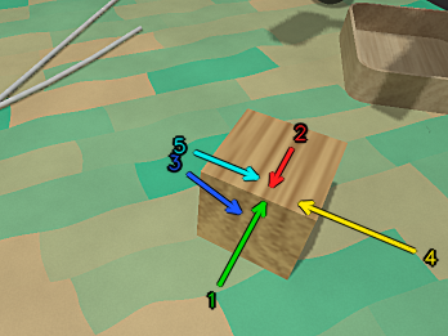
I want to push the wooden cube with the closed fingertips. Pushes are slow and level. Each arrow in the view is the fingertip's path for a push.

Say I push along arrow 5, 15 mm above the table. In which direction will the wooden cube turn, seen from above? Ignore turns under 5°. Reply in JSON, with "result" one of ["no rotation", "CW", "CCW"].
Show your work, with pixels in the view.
The push goes from (195, 152) to (256, 177).
In the view, it goes mostly right.
The center of mass is at (267, 192). Projected to the push's height, it's at (263, 203).
The push's line passes above the center of mass.
Pushing right, above the center of mass, turns it clockwise.
Answer: {"result": "CW"}
